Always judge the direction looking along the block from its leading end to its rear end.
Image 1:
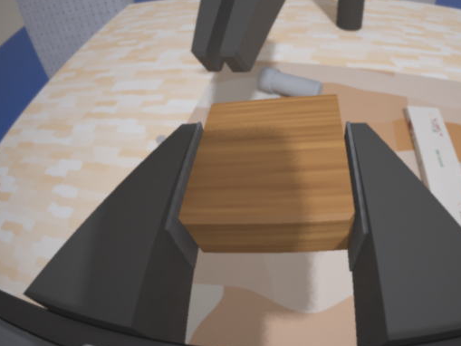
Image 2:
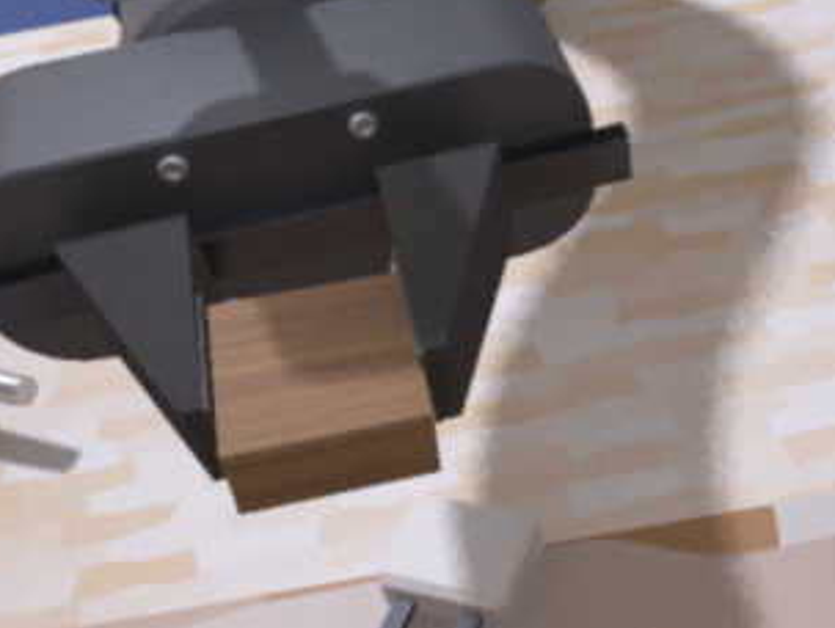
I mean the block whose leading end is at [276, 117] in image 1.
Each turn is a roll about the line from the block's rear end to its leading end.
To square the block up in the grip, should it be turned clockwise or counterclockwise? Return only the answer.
counterclockwise

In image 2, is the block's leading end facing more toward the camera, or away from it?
toward
